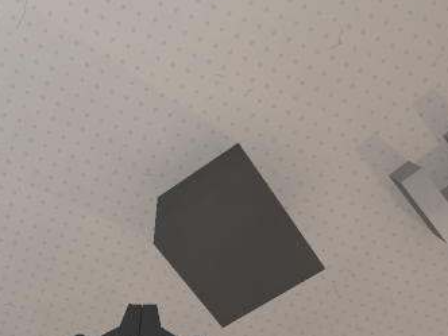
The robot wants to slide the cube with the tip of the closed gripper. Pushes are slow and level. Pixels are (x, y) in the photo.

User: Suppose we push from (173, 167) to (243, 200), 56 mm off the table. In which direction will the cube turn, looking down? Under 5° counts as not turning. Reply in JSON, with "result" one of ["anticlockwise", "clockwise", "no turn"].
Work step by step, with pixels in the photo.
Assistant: In the photo, it goes mostly right.
The center of mass is at (231, 228). Projected to the push's height, it's at (237, 248).
The push's line passes above the center of mass.
Pushing right, above the center of mass, turns it clockwise.
Answer: {"result": "clockwise"}
